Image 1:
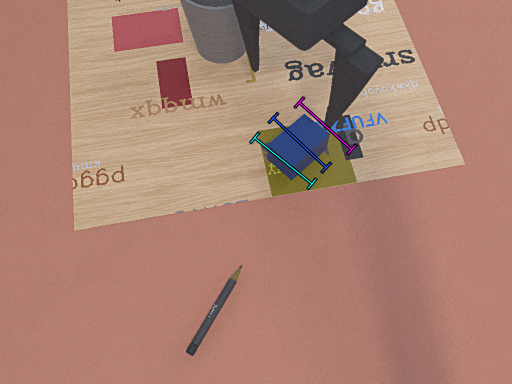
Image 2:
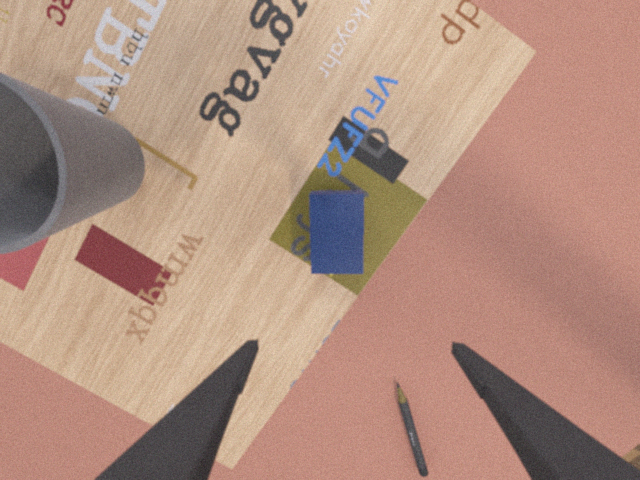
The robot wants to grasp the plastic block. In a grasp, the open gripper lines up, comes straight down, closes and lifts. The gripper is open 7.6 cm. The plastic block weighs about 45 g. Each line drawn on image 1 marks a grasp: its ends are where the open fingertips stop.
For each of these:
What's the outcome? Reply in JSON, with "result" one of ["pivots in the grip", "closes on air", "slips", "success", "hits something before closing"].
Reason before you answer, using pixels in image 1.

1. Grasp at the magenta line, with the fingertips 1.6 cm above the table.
Open fingertips: [299, 102] and [351, 149]
Way in: clear.
Between the pads: nothing. They close 0.7 cm to the side of it.
Answer: {"result": "closes on air"}
